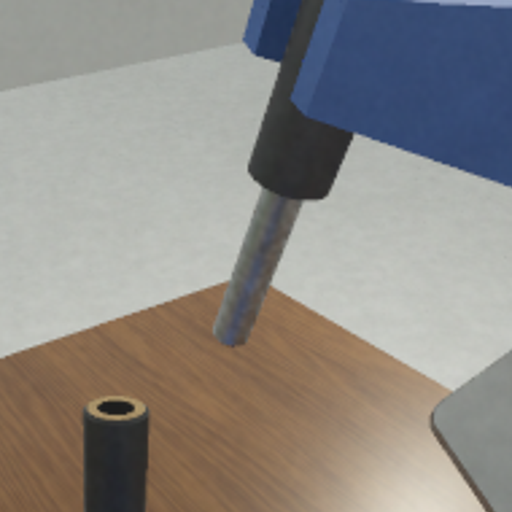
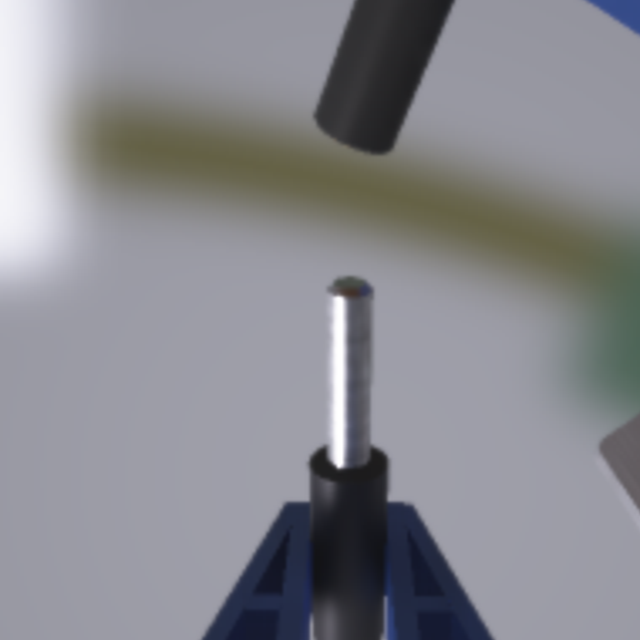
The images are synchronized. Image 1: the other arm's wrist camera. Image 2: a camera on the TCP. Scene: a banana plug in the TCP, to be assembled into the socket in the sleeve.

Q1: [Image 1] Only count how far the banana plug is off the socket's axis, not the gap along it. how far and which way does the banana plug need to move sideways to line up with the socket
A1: 12.1 mm left

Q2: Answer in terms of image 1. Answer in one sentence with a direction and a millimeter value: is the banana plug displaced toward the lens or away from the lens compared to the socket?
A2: It is displaced 1.3 mm away from the lens.

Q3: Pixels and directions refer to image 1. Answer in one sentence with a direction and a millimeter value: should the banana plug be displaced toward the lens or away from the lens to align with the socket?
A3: It should be displaced 1.3 mm toward the lens.

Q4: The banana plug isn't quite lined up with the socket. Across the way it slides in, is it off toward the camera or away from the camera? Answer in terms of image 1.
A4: away

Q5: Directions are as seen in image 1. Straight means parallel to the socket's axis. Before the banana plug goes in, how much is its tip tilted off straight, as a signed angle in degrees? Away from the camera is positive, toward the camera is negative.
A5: +19°

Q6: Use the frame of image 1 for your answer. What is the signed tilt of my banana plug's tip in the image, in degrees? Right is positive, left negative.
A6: -11°

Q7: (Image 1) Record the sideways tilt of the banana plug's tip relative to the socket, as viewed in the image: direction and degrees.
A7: Left, 11°
